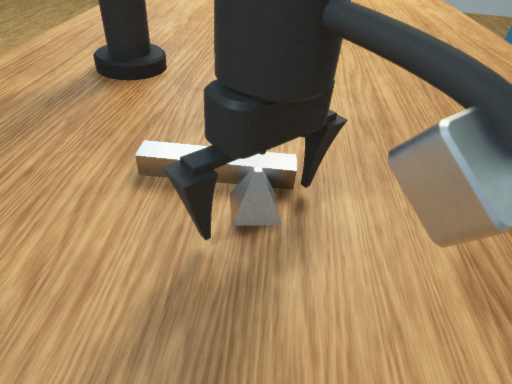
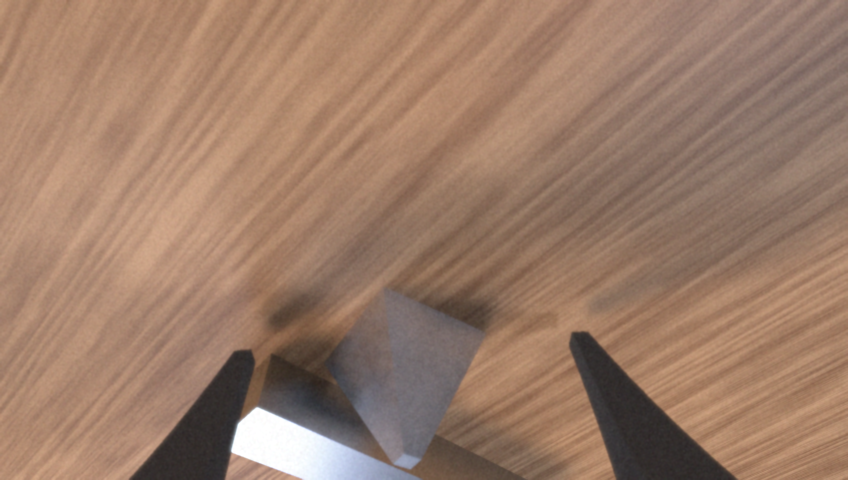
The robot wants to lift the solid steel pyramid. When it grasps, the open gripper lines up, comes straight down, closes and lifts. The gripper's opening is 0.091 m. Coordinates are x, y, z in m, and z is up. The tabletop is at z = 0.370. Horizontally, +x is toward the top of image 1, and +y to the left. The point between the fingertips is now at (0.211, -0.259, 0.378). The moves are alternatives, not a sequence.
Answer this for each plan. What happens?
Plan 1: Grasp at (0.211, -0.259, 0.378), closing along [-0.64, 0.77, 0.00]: It slips out as the fingers close.
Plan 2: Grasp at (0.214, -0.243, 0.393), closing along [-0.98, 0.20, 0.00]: It slips out as the fingers close.
